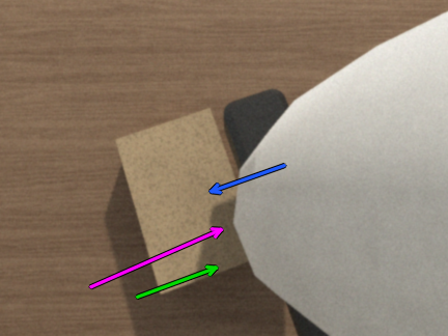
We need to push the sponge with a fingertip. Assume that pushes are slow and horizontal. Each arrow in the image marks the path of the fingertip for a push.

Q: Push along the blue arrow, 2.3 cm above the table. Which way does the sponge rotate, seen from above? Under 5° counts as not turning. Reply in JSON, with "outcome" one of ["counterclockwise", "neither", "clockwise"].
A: {"outcome": "neither"}
